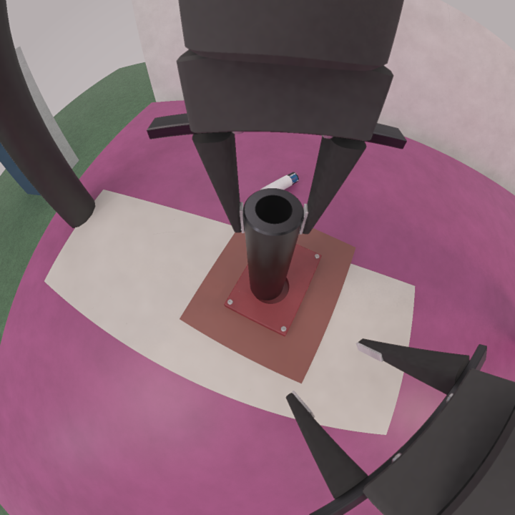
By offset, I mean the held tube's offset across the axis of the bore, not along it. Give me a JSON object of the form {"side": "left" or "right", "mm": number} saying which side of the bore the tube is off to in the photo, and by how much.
{"side": "left", "mm": 4.5}

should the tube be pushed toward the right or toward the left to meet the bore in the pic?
toward the right
